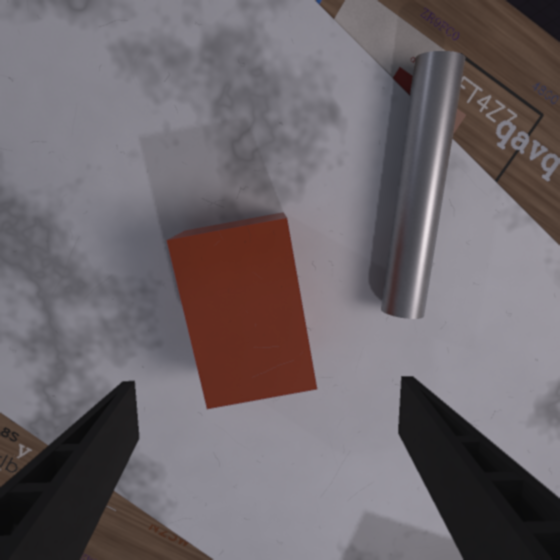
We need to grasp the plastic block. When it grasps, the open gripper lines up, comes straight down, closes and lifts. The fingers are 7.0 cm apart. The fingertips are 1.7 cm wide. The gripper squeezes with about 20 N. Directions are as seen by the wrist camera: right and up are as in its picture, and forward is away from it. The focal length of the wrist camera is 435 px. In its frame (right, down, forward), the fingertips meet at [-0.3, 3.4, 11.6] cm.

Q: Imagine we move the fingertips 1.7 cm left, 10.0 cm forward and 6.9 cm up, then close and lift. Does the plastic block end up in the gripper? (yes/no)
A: no

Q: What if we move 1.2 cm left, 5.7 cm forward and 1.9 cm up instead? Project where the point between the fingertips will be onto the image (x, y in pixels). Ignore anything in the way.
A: [242, 318]

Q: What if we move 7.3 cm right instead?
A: [543, 407]

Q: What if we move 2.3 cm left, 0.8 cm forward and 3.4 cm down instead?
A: [190, 517]

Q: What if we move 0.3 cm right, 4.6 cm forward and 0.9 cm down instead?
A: [281, 394]

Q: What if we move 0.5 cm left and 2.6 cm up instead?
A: [252, 311]

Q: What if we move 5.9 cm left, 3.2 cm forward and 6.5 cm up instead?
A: [99, 188]
